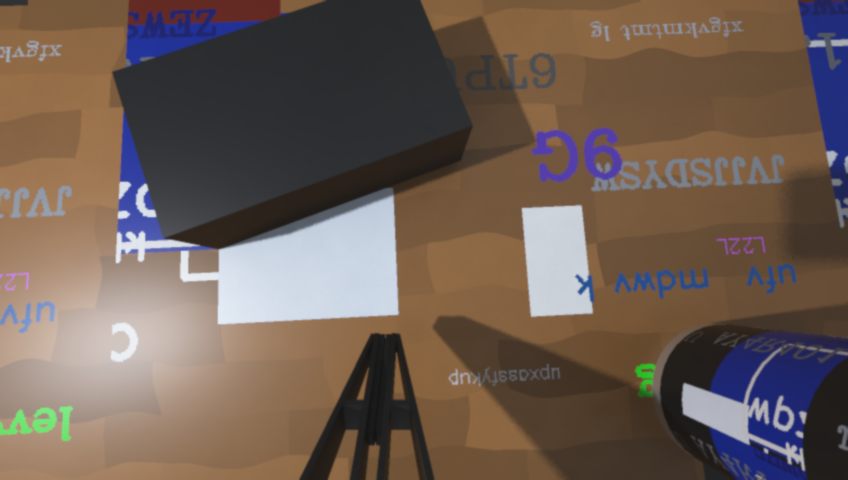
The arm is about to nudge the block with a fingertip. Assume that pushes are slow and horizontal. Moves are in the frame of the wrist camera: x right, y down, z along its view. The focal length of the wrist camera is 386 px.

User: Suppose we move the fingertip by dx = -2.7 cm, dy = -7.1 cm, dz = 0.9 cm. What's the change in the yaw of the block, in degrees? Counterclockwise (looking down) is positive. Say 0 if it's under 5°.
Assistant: 0

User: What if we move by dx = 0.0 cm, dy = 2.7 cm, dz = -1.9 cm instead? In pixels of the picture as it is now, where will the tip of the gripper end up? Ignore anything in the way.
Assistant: (378, 453)

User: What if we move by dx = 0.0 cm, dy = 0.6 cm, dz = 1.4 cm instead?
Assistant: (389, 347)
